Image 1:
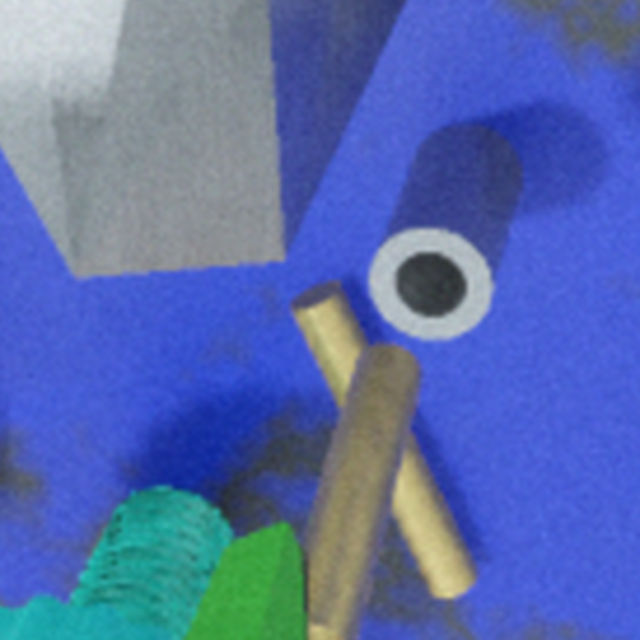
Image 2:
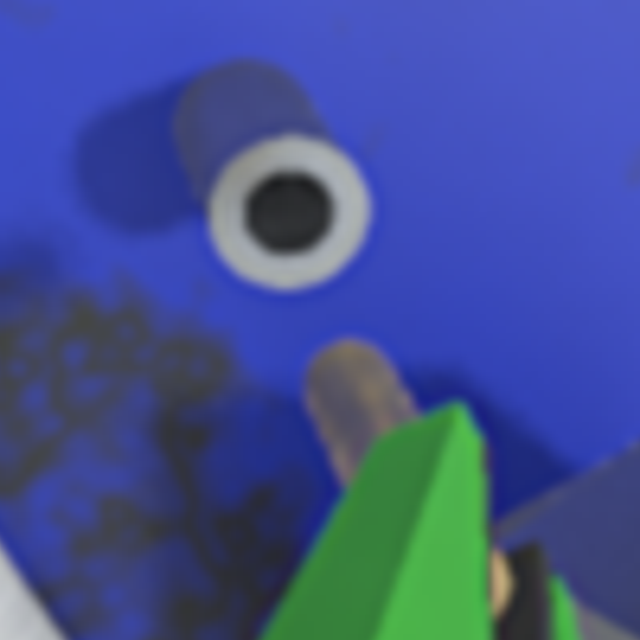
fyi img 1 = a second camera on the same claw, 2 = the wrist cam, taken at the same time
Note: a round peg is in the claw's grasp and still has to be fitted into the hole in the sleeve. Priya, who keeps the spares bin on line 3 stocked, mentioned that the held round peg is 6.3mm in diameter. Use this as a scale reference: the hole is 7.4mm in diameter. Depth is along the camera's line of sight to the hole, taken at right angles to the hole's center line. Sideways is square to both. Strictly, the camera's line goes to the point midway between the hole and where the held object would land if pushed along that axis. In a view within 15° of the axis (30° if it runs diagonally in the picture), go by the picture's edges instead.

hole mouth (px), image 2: [289, 213]
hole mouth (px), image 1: [430, 284]
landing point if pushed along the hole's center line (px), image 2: [291, 267]

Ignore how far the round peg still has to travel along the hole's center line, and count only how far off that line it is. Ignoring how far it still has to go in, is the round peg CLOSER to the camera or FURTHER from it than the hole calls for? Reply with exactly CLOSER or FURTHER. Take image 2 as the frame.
FURTHER

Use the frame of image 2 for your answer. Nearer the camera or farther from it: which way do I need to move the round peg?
Nearer the camera.
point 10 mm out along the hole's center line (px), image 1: [414, 332]
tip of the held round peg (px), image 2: [348, 383]

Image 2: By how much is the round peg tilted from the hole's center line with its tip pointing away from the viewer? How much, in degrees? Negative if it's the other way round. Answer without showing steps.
+4
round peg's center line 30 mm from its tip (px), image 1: [333, 576]
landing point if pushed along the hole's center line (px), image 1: [433, 243]
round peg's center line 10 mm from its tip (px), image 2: [370, 426]
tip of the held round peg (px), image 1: [388, 372]

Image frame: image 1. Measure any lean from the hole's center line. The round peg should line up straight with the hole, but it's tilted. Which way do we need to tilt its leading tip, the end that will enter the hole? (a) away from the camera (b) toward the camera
a

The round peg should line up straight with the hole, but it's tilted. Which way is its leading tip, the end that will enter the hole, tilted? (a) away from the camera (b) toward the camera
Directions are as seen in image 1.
b

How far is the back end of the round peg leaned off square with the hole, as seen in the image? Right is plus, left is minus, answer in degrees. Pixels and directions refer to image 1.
2°

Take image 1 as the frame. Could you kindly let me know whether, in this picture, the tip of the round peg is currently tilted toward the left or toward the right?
The tip is tilted toward the left.
